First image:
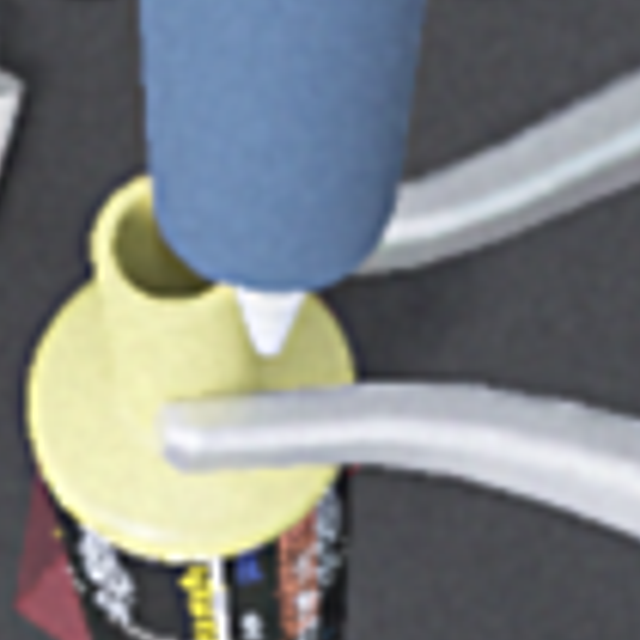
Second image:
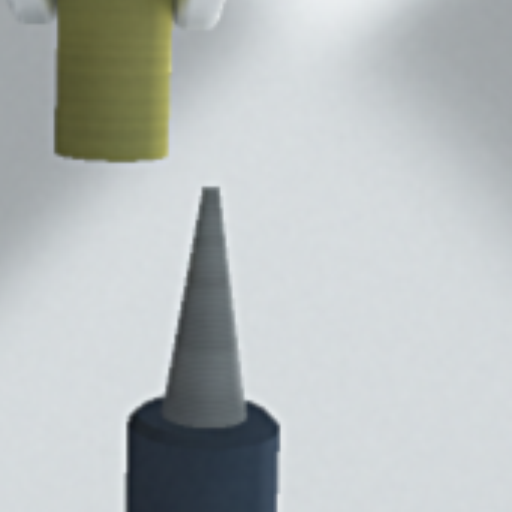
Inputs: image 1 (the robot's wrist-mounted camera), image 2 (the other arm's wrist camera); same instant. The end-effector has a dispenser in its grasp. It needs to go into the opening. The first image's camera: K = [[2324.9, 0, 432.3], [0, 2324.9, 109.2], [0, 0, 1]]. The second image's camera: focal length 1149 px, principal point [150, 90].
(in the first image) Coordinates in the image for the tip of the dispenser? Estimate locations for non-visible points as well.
[268, 343]

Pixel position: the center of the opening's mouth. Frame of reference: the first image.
[175, 243]

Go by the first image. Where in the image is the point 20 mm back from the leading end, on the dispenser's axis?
[273, 222]

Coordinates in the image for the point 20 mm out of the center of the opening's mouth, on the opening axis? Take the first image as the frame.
[161, 117]

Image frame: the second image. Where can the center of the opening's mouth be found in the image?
[111, 153]

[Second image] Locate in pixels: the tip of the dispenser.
[211, 187]

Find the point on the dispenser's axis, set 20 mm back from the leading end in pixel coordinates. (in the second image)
[205, 371]

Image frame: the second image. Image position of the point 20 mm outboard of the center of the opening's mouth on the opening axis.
[105, 329]

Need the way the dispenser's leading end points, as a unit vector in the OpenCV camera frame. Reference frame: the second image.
[0.03, -1.00, -0.04]

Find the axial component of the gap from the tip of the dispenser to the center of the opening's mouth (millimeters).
3

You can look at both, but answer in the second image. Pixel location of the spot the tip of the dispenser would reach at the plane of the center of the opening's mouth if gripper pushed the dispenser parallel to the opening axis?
[211, 164]

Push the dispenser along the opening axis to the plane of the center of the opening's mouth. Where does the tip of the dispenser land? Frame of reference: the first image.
[269, 356]

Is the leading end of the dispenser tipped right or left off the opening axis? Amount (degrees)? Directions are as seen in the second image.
0°

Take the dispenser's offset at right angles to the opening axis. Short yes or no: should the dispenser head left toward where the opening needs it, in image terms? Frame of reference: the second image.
Yes

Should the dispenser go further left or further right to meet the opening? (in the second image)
left

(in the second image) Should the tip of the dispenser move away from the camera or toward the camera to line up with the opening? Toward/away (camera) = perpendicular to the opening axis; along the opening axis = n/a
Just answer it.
away

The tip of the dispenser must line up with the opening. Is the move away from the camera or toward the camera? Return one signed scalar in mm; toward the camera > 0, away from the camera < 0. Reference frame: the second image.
-5

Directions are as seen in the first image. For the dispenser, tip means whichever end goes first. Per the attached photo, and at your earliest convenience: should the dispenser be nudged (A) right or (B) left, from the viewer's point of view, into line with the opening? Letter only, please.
B
